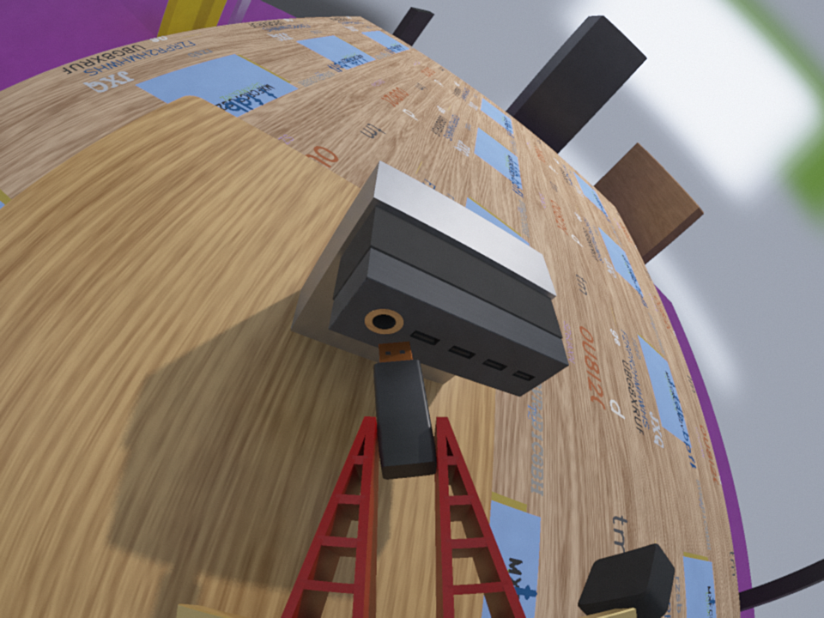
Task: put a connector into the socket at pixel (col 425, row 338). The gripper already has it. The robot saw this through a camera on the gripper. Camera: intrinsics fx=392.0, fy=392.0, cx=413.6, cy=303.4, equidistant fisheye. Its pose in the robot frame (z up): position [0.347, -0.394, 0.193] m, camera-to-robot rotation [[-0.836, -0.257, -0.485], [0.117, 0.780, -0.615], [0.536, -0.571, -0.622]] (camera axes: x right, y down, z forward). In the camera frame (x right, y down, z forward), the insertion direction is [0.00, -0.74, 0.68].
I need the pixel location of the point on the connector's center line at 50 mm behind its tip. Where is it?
[408, 460]

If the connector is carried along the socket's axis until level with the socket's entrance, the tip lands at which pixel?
[394, 329]

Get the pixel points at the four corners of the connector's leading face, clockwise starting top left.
[378, 343], [409, 340], [409, 349], [379, 351]

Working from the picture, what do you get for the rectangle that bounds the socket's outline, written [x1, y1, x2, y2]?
[409, 329, 440, 345]

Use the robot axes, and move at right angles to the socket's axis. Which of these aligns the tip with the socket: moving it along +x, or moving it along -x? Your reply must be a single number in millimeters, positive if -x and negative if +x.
13

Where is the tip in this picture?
[394, 346]

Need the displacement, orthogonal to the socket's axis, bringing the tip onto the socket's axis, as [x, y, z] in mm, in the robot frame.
[-13.3, 1.9, 1.5]

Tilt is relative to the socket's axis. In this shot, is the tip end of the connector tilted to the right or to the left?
It's tilted to the left.

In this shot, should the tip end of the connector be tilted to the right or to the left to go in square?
It should be tilted to the right.

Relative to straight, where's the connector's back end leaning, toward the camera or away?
It's leaning toward the camera.

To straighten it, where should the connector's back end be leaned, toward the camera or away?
It should be leaned away from the camera.

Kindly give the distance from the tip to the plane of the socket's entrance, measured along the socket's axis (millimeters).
9 mm

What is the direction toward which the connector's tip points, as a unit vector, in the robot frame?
[-0.13, -0.97, -0.20]

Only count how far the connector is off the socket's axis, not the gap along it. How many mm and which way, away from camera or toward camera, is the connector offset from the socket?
6 mm toward the camera.

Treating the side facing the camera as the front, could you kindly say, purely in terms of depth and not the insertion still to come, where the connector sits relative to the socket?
In front of it

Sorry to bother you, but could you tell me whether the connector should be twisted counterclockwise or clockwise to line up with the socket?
Clockwise

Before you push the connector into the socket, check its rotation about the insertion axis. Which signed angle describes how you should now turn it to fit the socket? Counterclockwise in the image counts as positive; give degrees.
-32.4°

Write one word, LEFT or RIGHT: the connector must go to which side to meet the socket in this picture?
RIGHT

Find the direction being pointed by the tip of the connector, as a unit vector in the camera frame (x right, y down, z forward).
[-0.12, -0.61, 0.78]
